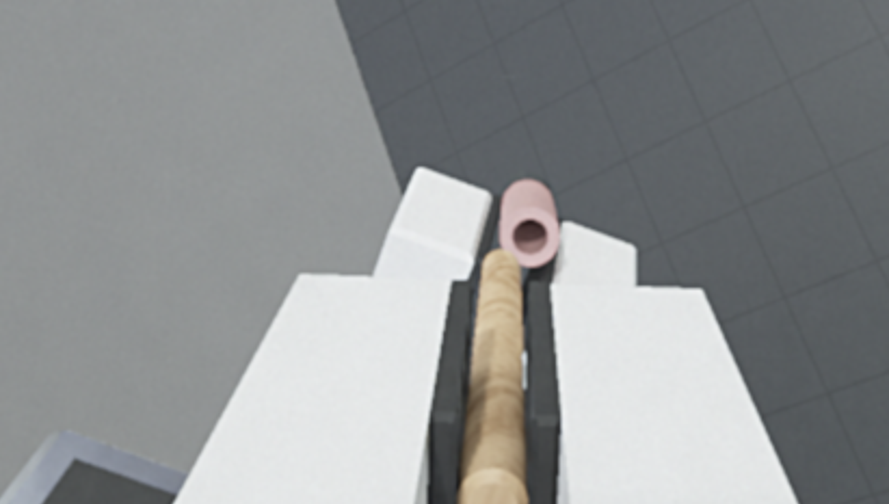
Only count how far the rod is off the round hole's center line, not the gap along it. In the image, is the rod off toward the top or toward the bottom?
Bottom
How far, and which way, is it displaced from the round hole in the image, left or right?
4.2 mm left
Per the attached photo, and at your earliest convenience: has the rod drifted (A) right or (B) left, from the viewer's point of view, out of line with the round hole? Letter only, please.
B
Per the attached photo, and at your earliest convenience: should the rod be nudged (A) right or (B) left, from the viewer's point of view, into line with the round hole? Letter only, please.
A
